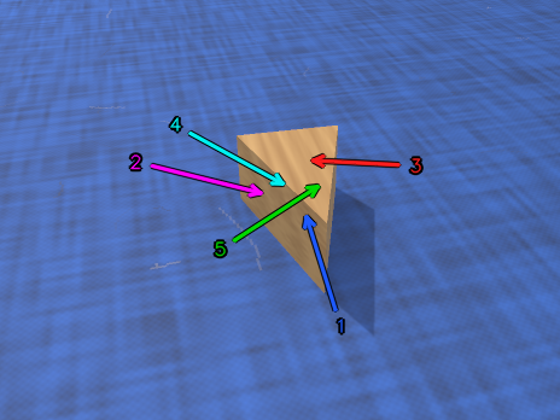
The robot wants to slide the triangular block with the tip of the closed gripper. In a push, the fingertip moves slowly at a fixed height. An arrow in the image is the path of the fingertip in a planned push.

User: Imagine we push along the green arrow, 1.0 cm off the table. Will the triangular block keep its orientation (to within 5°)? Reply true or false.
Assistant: false
